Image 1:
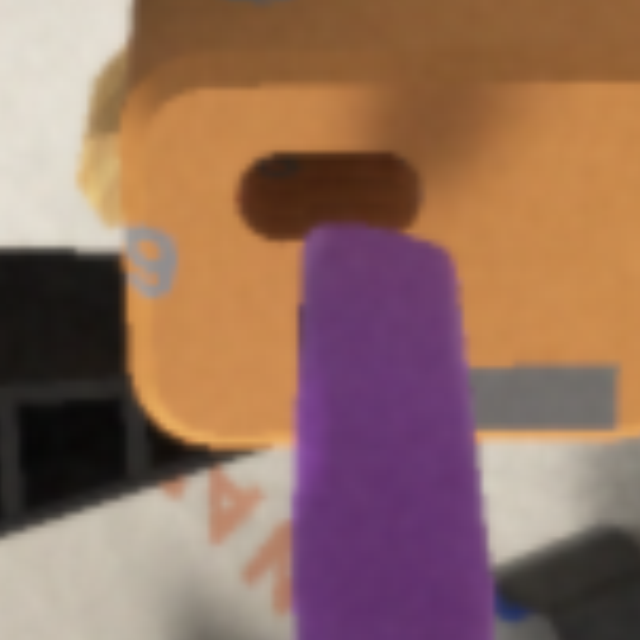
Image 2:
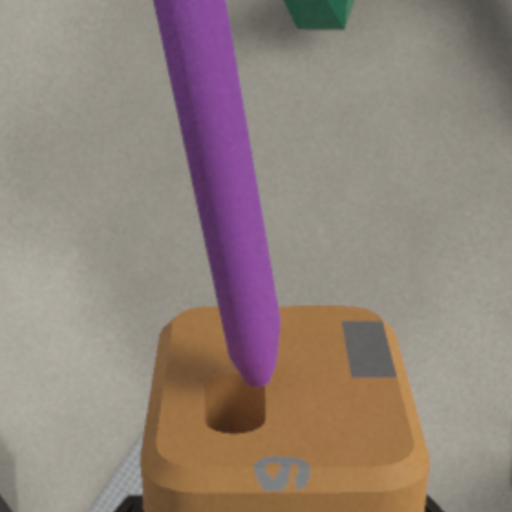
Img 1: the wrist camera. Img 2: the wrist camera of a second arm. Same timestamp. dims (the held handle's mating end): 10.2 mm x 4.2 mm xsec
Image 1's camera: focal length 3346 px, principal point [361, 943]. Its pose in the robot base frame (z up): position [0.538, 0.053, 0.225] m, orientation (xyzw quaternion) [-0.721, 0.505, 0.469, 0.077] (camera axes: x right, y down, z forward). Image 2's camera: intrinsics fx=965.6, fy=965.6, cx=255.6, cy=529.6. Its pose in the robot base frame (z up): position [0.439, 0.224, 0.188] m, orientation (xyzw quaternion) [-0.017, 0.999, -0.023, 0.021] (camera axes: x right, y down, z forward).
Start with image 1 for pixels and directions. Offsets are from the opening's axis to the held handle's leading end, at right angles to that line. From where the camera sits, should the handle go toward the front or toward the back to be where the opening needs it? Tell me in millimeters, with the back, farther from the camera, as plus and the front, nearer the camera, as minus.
-2.9 mm
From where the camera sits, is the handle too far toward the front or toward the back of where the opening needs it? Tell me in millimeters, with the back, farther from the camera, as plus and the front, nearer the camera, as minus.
+2.9 mm
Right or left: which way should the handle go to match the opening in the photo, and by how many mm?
Left, 3.0 mm
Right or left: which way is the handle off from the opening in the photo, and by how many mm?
Right, 3.0 mm
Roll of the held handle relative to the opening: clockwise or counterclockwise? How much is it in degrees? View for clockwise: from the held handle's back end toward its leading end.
clockwise, 12°
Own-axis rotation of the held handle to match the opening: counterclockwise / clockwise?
counterclockwise
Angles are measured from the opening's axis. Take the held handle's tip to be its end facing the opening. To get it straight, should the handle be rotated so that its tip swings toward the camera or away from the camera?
Toward the camera
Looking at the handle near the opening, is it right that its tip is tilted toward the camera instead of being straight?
No
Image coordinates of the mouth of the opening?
[329, 196]
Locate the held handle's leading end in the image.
[378, 247]
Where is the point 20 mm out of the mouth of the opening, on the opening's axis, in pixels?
[333, 334]
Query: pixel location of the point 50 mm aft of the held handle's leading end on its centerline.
[388, 503]
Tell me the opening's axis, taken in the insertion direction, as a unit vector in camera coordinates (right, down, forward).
[-0.02, -0.60, 0.80]
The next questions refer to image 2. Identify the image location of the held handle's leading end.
[261, 372]
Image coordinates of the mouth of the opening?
[235, 402]
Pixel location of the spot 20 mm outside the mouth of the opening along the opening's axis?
[232, 210]
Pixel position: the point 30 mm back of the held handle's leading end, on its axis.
[203, 67]
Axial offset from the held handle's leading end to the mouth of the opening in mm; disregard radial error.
1.9 mm
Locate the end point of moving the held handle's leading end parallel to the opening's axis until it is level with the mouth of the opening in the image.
[261, 387]
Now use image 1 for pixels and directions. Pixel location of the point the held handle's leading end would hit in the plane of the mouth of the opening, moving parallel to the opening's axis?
[377, 235]
